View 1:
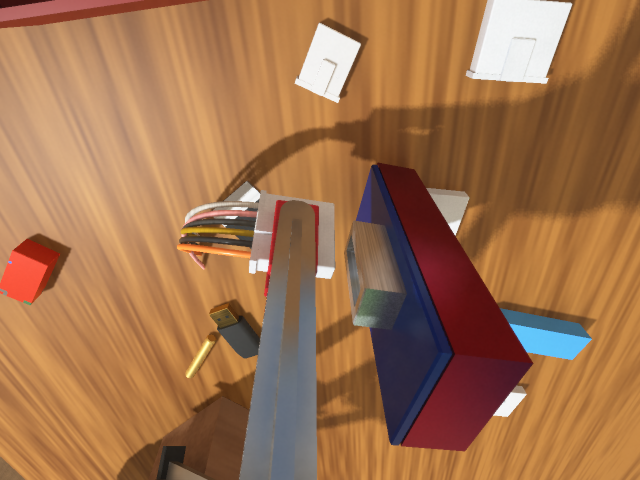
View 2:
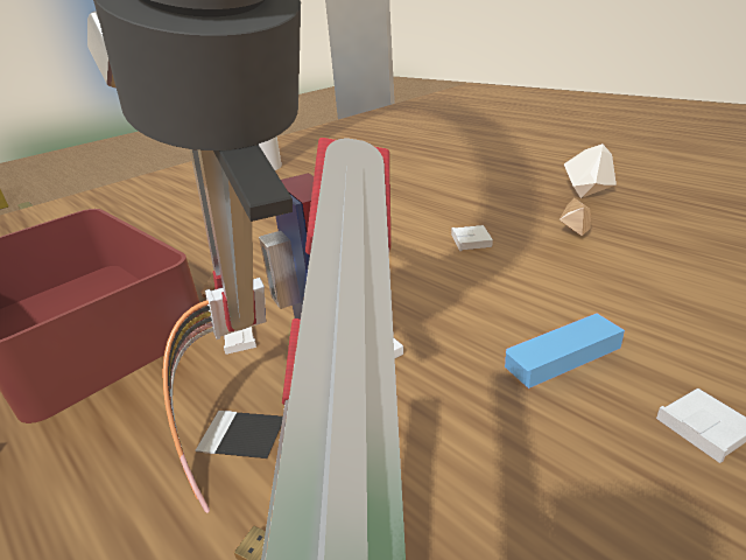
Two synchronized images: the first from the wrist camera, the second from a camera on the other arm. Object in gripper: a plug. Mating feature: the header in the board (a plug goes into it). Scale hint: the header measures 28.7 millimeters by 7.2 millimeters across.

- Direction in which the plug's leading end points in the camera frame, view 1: [0.98, 0.13, 0.16]
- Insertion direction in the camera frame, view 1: [0.98, 0.15, 0.13]
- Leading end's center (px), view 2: (263, 300)
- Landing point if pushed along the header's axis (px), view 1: (349, 241)
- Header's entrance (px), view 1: (352, 267)
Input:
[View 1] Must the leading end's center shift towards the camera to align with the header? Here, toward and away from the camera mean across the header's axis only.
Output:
Yes
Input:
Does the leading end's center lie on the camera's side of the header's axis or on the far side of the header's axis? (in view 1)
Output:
Far side
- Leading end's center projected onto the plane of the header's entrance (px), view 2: (274, 296)
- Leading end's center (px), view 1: (332, 239)
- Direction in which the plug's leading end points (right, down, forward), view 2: [0.87, -0.27, 0.41]
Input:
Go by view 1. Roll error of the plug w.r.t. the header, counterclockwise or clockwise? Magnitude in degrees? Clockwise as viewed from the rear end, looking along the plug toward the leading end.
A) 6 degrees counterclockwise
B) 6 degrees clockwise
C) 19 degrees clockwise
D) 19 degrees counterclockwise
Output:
C
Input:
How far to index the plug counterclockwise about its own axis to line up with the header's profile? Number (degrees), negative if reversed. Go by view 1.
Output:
19
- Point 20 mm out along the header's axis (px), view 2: (229, 285)
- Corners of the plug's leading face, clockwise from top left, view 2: (259, 277), (264, 286), (266, 322), (262, 313)
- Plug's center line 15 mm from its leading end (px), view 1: (289, 233)
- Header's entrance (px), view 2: (269, 273)
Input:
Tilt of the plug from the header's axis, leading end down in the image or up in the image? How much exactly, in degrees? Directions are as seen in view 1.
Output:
1 degree up
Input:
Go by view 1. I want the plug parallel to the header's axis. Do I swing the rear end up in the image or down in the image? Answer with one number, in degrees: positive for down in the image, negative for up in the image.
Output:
-1
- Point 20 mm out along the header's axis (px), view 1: (289, 258)
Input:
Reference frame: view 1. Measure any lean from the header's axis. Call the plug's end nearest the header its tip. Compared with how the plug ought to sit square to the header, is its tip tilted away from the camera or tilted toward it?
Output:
Away from the camera
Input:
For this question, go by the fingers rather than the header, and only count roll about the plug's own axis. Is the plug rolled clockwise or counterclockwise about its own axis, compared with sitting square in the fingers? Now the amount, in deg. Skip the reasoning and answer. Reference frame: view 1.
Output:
1 degree counterclockwise
